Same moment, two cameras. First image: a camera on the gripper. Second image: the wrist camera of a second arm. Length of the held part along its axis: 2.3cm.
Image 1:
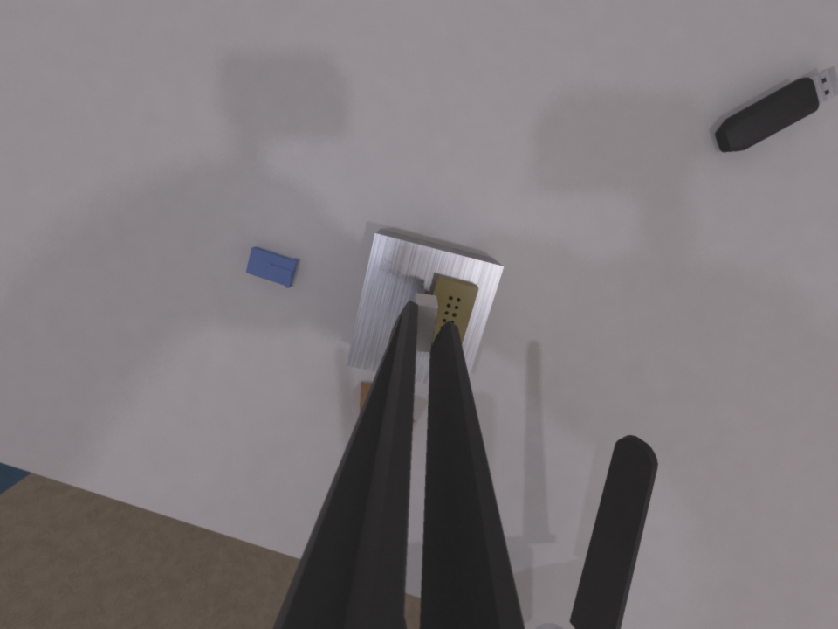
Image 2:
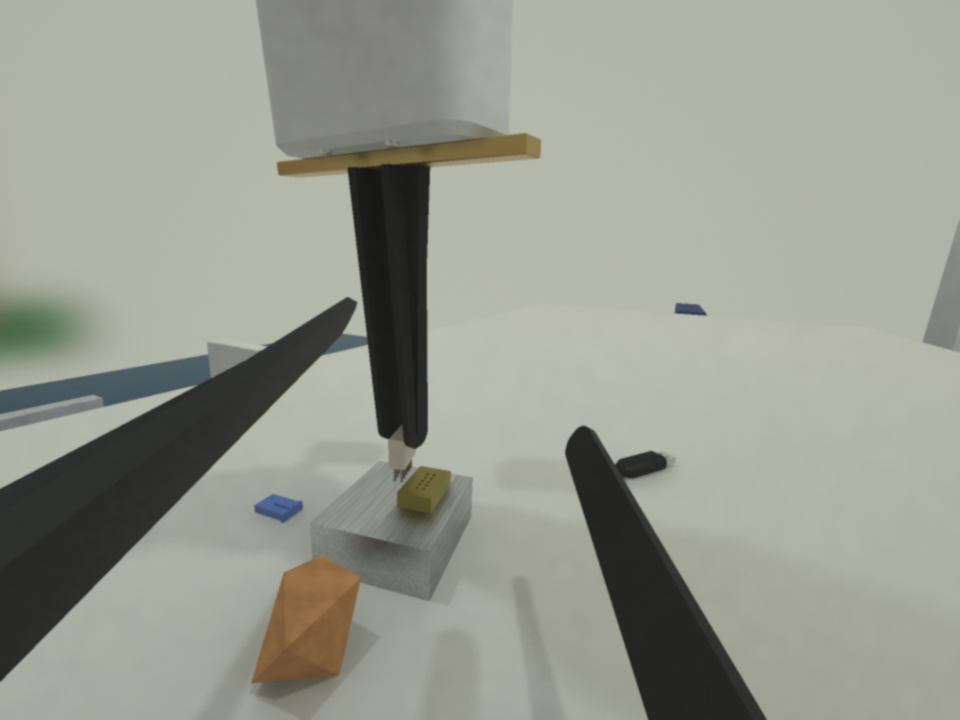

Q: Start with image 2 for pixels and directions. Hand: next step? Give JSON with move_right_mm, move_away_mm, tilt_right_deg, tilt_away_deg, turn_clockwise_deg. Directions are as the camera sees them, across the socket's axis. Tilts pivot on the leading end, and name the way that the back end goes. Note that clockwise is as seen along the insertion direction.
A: {"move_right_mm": 11.2, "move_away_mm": -4.5, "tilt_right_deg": 0, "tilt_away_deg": 2, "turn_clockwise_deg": 6}
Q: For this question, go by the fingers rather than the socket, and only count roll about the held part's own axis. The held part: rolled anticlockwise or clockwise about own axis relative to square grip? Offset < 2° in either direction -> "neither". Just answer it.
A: Anticlockwise
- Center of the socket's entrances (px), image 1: [450, 314]
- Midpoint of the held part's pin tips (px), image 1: [423, 310]
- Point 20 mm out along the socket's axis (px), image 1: [454, 329]
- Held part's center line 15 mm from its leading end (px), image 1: [423, 321]
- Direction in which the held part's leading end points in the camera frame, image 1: [-0.03, -0.30, 0.95]
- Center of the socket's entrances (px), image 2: [425, 481]
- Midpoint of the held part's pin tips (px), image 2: [403, 473]
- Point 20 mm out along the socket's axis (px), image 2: [425, 444]
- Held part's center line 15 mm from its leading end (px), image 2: [402, 447]
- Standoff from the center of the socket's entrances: 2.0 mm
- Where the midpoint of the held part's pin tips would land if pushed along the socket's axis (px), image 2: [403, 477]
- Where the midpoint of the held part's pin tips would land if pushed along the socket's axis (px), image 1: [423, 308]
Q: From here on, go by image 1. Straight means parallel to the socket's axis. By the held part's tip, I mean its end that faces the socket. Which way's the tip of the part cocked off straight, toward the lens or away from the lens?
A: Toward
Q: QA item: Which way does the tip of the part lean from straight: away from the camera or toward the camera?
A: The tip leans 2° toward the camera.
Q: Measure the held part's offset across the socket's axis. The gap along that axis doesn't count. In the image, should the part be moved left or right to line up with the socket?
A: Right
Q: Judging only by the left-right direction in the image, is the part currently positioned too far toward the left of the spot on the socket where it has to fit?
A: Yes
